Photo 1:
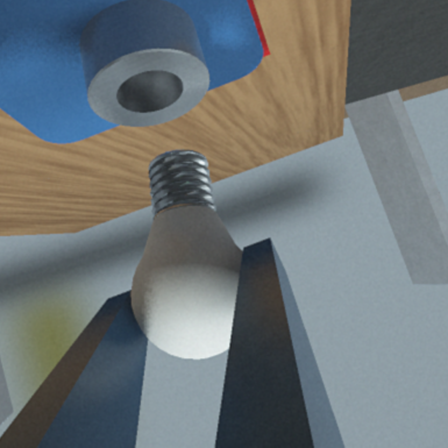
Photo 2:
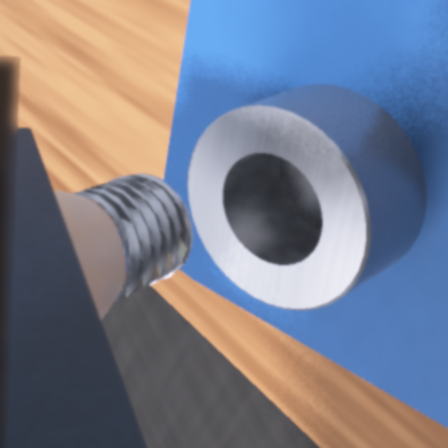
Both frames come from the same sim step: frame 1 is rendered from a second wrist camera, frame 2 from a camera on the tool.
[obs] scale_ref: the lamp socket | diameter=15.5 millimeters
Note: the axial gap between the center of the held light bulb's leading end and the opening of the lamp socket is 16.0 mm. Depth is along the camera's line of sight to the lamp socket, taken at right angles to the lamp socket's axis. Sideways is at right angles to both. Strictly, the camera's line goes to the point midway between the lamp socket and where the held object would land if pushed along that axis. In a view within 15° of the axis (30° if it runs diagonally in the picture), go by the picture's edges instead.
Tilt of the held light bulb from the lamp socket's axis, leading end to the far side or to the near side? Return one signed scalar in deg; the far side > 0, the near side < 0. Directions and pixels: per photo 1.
1
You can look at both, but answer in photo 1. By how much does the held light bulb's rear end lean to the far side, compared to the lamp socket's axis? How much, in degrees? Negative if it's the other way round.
-1
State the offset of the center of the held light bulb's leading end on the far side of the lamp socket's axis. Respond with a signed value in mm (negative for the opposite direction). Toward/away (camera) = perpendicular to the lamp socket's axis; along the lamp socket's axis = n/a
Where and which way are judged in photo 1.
6.9
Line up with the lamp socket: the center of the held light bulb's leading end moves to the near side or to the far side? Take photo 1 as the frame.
near side
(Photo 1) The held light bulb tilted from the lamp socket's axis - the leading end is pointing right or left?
right
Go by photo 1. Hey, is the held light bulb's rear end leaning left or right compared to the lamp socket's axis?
left
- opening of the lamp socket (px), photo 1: (150, 92)
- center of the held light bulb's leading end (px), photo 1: (177, 164)
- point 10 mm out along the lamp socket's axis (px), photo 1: (158, 128)
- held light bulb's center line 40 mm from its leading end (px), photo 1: (201, 344)
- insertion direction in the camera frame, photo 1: [-0.24, -0.86, 0.45]
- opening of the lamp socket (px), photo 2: (270, 209)
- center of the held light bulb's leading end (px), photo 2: (150, 224)
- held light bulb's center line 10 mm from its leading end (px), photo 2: (100, 243)
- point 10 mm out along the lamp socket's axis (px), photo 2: (225, 231)
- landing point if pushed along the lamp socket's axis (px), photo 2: (225, 190)
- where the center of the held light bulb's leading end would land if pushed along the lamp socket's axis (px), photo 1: (164, 107)
